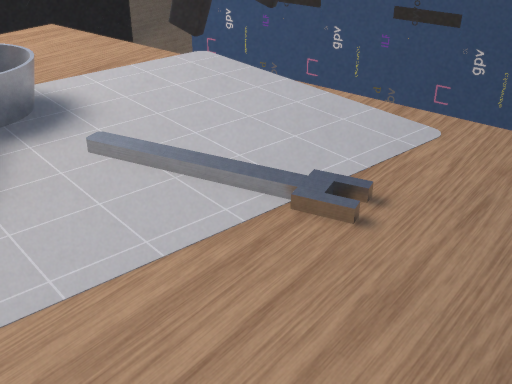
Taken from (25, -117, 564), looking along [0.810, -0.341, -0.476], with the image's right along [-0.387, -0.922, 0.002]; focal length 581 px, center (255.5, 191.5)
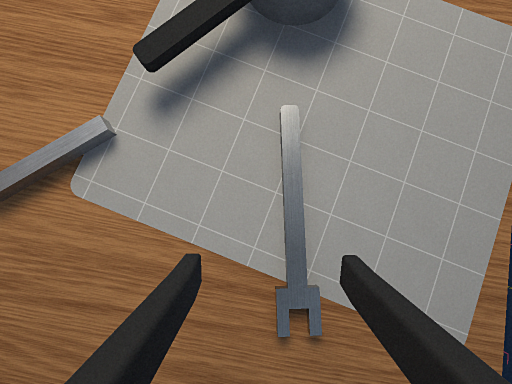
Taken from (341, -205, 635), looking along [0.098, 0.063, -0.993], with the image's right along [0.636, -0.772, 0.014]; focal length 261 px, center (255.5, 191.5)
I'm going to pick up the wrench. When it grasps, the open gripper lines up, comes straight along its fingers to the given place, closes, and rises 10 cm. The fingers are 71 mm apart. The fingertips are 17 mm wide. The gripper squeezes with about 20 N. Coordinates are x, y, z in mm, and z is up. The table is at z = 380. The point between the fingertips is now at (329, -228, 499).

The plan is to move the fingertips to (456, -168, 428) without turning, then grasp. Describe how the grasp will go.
The fingers miss it, and close on air.
